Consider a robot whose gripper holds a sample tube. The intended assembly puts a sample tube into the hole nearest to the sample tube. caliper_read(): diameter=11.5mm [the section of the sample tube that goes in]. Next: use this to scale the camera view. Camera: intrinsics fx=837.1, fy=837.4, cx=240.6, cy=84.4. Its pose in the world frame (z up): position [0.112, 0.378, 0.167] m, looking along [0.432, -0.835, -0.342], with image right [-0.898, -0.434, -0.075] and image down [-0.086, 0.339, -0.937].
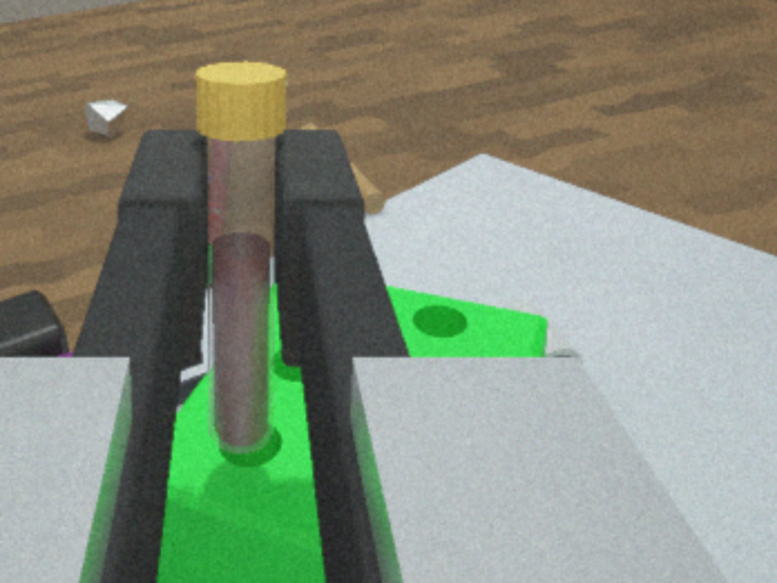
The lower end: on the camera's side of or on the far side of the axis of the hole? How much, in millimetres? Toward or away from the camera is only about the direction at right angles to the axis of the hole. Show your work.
Lower end at [241, 434], hole at [250, 442]
Gap along the axis ≈ 8.5 mm
Pushed straight in, it lands at [244, 471]
Its miss has a component of 28.0 px towards the camera
Scale that way ≈ 4.08 px/mm
Offset = 28.0 / 4.08 = 6.9 mm
=> Camera's side, 6.9 mm
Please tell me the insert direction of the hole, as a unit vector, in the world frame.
[0.00, 0.00, -1.00]
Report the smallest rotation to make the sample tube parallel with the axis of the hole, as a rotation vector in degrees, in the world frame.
[-6, 2, 0]
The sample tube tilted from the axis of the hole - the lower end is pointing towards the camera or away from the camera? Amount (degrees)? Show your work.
Lower end at [241, 434]
50 mm back along its center line: [241, 170]
If it were straight, that would be at [217, 182]
The difference has a component of 11.6 px away from the camera
At about 2.76 px/mm, that's 11.6 / 2.76 = 4.2 mm
Its rear end leans asin(4.2 / 50) = 5° that way, so its lower end points towards the camera
=> Towards, 5°
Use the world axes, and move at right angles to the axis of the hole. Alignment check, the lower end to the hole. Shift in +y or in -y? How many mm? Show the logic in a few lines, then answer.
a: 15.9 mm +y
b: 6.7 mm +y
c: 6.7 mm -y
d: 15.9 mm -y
Move right ≈ 1.5 mm, along [-0.87, -0.49, 0.00]
Move away from the camera ≈ 6.9 mm, along [0.49, -0.87, 0.00]
y: 1.5 × -0.49 + 6.9 × -0.87 = -6.7 mm
=> c
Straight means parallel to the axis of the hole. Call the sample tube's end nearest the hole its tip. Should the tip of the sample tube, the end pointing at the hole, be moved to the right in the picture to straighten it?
Yes
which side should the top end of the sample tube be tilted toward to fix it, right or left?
left
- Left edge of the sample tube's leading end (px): [212, 435]
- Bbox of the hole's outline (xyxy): [218, 419, 282, 467]
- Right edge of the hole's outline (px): [281, 439]
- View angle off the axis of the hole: 47°
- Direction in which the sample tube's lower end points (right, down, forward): [0.00, 0.97, 0.26]
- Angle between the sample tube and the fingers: 90°
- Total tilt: 7°
